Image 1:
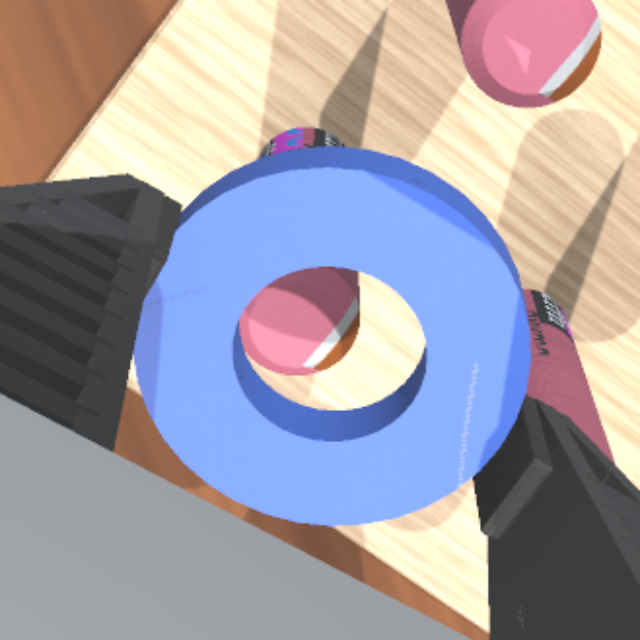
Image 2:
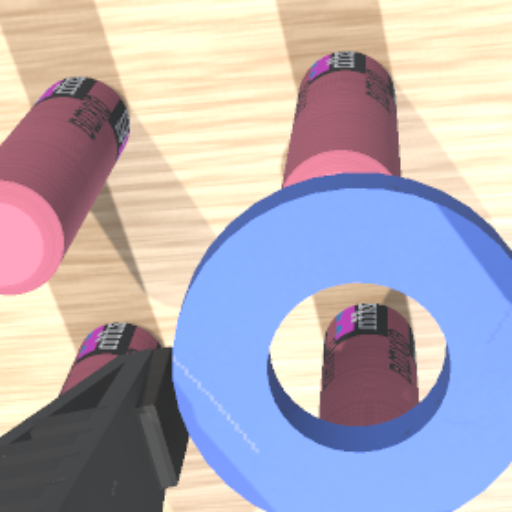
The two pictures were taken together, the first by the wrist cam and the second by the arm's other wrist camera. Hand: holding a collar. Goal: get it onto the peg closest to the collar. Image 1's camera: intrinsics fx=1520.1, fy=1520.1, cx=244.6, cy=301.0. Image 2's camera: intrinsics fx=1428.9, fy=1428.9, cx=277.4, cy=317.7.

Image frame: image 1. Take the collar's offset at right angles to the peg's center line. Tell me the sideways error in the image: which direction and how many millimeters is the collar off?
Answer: Right, 3.8 mm
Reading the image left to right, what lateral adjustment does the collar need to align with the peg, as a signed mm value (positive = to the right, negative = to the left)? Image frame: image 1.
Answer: -3.8 mm
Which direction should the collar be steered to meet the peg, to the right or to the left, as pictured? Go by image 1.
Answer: It should be steered to the left.
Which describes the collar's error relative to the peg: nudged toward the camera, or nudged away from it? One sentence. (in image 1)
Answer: It's nudged toward the camera.
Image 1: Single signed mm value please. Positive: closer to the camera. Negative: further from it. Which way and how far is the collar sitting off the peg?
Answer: 7.6
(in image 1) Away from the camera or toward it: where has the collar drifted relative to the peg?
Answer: Toward it
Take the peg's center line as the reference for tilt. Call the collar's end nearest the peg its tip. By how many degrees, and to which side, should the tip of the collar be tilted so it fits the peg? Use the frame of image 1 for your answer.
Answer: 3° to the left
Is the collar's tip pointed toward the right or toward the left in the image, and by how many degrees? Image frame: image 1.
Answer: Toward the right, 3°
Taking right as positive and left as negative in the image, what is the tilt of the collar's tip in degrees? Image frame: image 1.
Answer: 3°
